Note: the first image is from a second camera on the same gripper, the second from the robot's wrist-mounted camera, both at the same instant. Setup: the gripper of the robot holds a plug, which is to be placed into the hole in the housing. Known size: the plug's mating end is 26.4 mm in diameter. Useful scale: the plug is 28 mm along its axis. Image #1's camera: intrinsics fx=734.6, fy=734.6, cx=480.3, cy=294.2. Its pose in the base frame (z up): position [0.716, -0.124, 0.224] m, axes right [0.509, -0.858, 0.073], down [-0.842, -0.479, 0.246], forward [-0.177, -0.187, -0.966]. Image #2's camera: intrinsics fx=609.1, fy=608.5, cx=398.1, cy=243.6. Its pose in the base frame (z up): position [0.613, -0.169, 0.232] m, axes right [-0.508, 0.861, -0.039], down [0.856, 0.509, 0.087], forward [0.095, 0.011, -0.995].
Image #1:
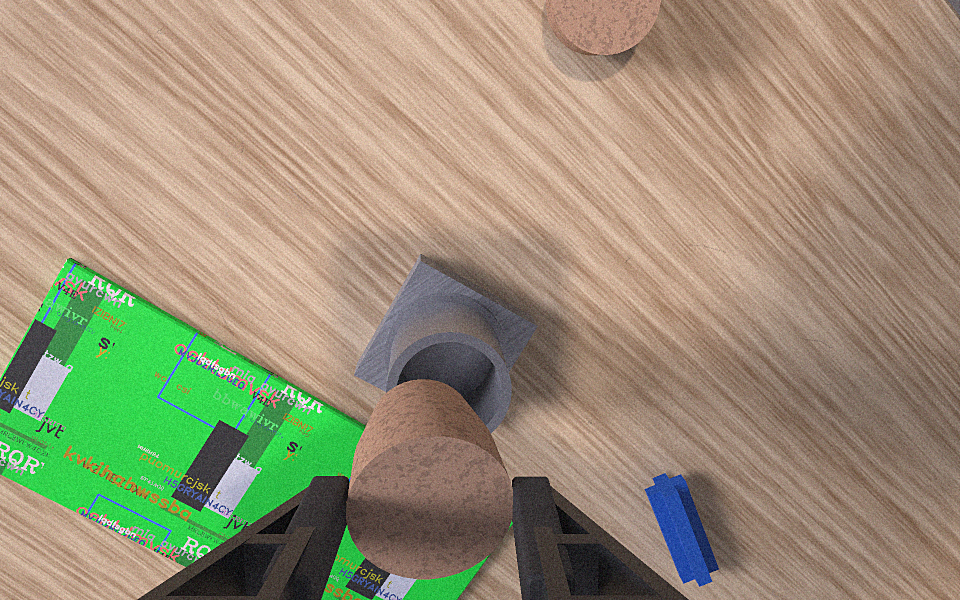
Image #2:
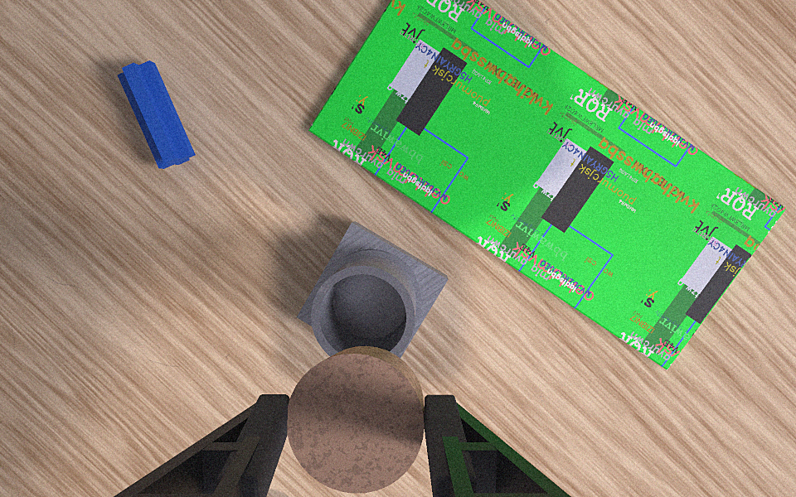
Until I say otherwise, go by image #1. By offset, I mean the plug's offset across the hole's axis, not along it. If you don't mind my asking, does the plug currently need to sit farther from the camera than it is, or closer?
farther
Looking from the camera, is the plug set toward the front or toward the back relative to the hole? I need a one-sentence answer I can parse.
It is set toward the front.
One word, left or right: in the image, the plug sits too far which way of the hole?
left
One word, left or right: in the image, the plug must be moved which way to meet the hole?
right
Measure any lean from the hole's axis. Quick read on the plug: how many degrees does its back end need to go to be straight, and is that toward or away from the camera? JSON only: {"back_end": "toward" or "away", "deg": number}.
{"back_end": "toward", "deg": 5.3}
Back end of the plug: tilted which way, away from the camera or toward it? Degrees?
Away from the camera, 5.3°
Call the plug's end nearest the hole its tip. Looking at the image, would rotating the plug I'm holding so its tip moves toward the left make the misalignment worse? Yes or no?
Yes
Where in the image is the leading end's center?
[421, 425]
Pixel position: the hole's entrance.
[449, 392]
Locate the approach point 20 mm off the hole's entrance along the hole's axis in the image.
[451, 424]
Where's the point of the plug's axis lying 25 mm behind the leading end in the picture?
[429, 498]
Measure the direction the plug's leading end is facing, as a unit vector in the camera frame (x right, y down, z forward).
[-0.13, -0.33, 0.93]
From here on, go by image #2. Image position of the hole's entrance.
[362, 317]
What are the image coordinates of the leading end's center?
[374, 390]
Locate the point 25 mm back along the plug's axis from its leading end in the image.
[357, 418]
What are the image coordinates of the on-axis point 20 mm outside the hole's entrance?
[355, 332]
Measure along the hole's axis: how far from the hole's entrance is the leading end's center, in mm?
41.1 mm
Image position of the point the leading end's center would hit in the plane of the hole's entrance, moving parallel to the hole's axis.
[384, 347]
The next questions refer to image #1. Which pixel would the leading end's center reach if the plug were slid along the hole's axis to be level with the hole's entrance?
[422, 358]
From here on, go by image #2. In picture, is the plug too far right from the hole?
Yes
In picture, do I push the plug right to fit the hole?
No
